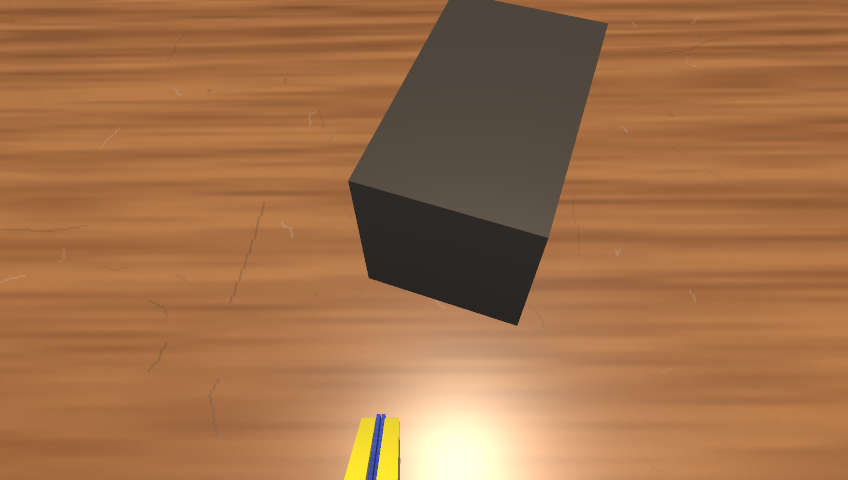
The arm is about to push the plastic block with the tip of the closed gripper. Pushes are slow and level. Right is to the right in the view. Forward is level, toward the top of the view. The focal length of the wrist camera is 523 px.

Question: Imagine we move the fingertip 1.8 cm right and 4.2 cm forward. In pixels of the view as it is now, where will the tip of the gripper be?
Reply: (460, 258)

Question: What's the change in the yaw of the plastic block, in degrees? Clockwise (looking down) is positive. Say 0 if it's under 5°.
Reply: 0
